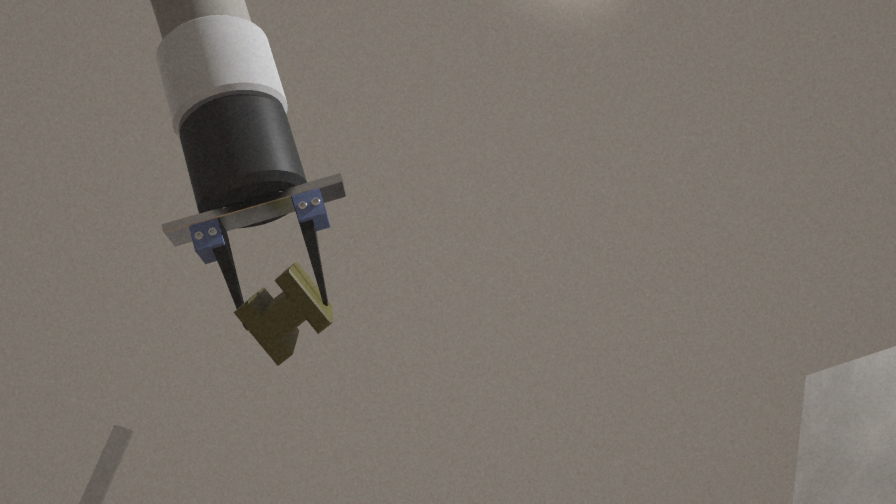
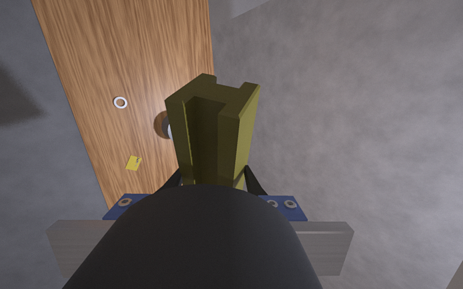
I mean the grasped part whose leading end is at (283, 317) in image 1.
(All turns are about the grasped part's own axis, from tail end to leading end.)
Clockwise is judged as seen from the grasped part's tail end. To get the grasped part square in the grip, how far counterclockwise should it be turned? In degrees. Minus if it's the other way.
21
